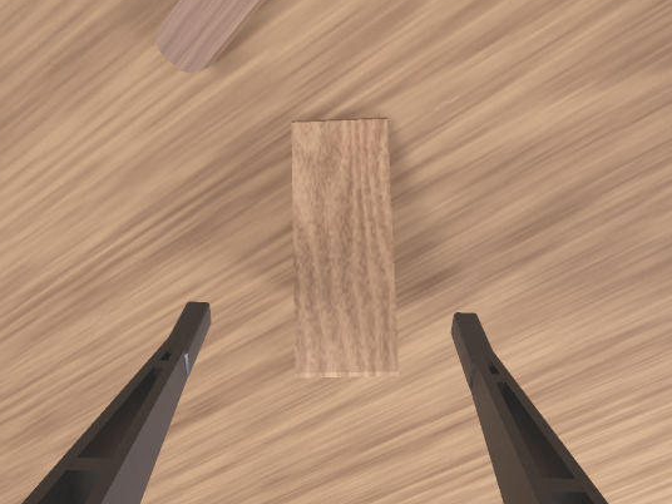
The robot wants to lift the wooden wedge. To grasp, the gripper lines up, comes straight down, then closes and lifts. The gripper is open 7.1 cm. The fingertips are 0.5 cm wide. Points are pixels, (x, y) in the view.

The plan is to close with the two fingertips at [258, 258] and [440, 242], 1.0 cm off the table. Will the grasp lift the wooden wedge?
Yes
